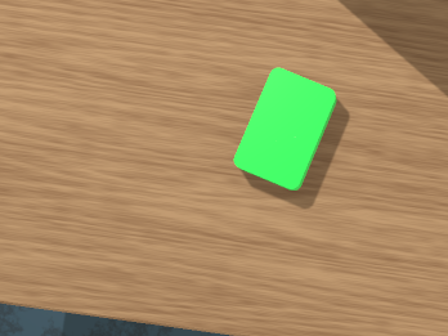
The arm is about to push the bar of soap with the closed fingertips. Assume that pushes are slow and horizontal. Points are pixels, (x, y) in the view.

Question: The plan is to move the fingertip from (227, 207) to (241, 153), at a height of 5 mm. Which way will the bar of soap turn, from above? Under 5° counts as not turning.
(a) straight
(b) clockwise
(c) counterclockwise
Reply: b
